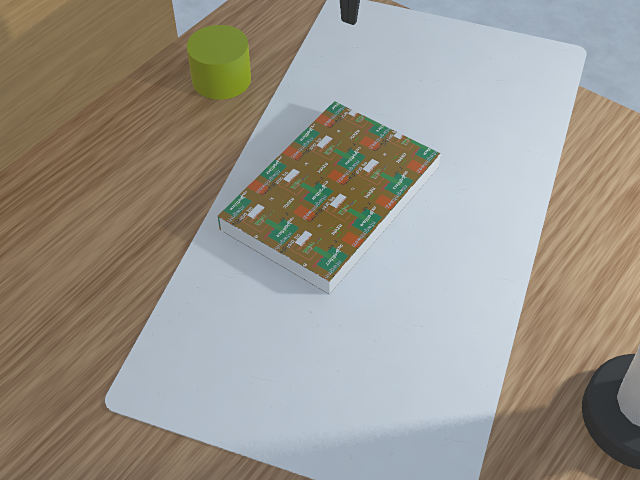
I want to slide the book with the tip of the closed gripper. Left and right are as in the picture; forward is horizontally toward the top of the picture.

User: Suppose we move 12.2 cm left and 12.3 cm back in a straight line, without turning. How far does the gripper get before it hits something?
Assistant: All the way
